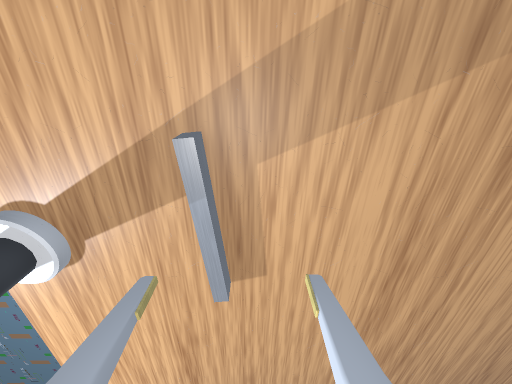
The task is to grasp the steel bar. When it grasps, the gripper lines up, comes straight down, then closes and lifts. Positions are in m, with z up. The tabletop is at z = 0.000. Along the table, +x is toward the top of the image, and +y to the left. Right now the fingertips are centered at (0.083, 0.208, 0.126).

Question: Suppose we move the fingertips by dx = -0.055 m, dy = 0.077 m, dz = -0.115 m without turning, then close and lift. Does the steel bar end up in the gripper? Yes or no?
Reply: No
